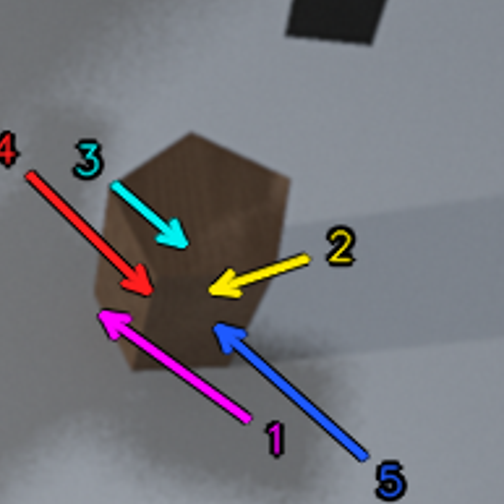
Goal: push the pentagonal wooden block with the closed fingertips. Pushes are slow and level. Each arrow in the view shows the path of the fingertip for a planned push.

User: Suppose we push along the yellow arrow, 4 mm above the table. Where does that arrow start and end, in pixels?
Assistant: From [305, 259] to [214, 290]

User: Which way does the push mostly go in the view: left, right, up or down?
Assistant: left

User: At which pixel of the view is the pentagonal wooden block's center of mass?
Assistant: [186, 264]

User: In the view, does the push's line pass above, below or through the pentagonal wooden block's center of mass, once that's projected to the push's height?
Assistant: Through it

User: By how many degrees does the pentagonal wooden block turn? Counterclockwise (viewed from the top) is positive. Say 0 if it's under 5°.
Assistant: 0
